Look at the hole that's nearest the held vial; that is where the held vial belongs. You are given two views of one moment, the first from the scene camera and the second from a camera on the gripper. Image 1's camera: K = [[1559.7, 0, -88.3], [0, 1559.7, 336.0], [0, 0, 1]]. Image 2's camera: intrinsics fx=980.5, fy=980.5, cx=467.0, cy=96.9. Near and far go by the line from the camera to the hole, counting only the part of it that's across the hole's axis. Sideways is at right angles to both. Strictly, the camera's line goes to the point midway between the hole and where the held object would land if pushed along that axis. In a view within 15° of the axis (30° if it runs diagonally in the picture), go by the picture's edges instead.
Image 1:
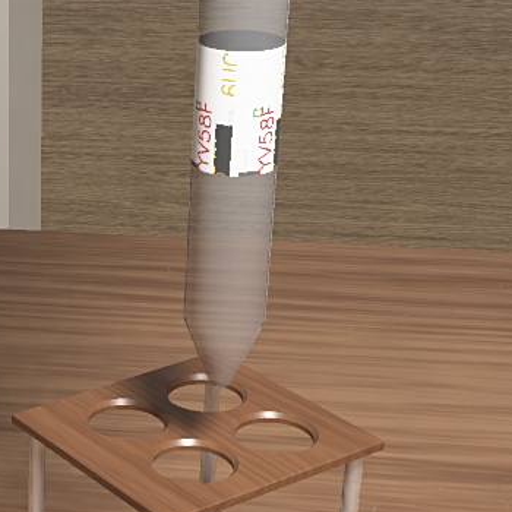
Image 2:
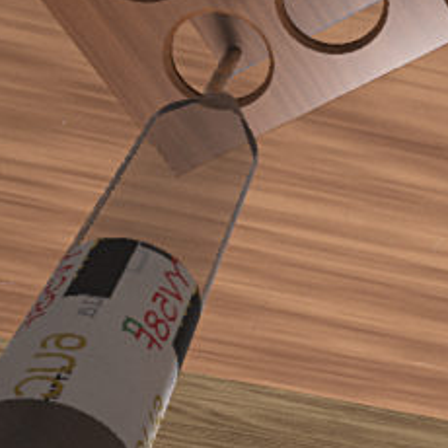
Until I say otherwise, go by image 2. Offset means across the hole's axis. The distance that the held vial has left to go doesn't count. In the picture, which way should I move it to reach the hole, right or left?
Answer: left
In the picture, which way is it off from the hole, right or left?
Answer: right
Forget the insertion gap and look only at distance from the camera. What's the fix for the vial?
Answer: Move it away from the camera.
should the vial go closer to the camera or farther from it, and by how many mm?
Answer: farther from the camera, 4.2 mm
